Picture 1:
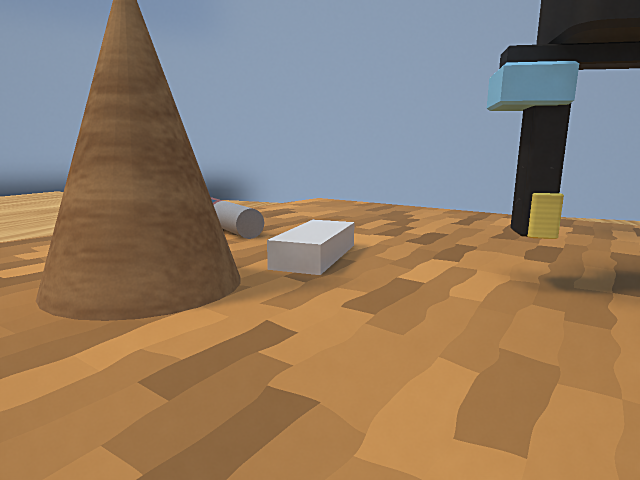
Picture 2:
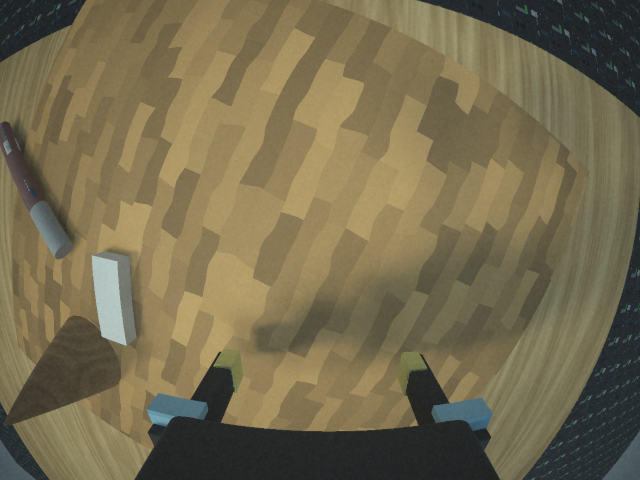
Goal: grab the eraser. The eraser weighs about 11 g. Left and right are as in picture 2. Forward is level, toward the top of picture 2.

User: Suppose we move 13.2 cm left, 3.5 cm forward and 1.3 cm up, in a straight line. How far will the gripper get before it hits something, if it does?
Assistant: All the way
